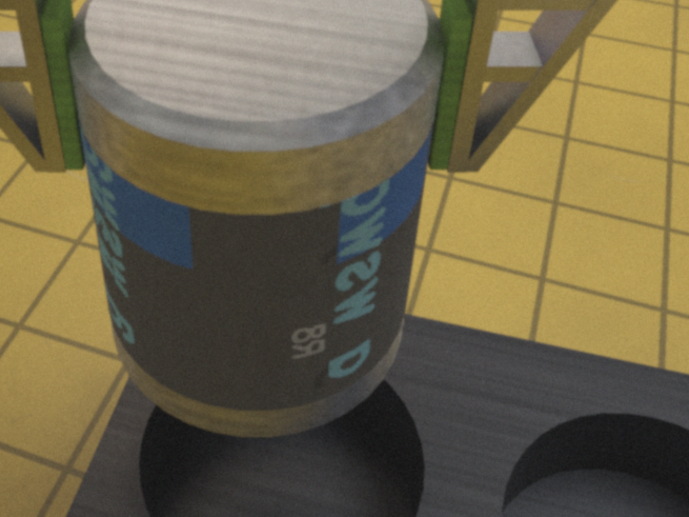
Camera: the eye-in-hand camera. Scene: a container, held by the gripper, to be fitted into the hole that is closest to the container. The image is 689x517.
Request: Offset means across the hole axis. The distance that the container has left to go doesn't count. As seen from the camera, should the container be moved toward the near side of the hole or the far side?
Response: near
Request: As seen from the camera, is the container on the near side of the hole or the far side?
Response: far
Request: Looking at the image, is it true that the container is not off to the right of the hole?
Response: Yes
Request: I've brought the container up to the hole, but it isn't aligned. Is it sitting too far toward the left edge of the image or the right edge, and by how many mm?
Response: The left edge, 4 mm
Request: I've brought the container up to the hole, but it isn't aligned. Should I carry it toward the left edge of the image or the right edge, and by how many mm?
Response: The right edge, 4 mm
